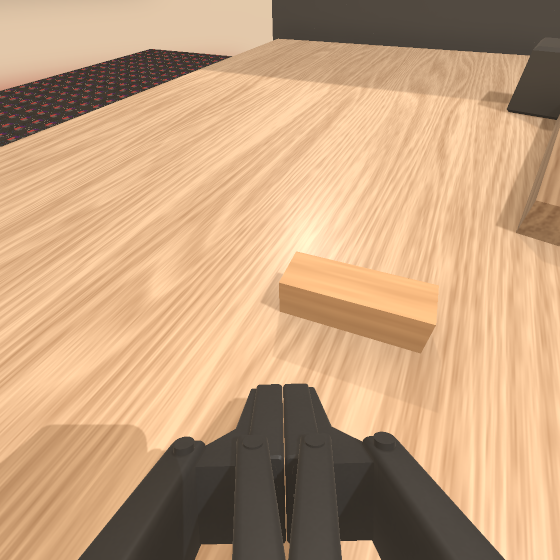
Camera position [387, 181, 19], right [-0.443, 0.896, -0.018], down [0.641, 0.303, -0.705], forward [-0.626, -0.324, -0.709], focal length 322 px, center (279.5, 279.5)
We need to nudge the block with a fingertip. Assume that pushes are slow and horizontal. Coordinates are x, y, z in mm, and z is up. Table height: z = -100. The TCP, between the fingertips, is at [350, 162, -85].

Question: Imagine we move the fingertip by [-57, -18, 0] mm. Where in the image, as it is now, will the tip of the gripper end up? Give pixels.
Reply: [302, 281]

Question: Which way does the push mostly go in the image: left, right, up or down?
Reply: up

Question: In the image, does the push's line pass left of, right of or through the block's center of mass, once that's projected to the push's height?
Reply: Left of it

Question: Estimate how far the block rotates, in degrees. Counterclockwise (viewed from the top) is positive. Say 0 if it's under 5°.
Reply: -26
